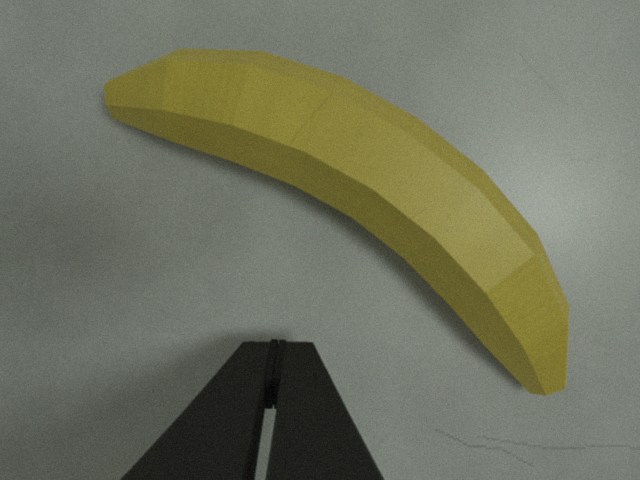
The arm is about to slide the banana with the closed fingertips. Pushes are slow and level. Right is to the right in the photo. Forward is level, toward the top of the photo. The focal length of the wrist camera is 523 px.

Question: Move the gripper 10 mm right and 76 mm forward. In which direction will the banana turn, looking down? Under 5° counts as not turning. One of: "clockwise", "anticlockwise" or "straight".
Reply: clockwise
